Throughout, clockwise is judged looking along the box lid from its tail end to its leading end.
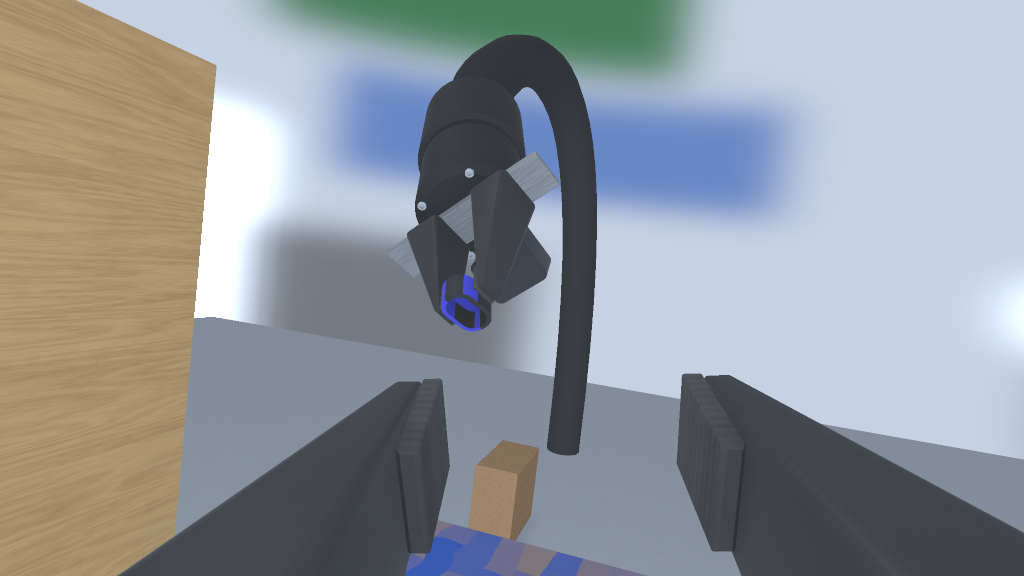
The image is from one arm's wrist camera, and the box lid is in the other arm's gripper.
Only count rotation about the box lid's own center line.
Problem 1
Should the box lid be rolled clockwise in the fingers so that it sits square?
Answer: No
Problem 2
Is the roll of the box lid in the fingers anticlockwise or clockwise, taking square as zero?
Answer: Clockwise
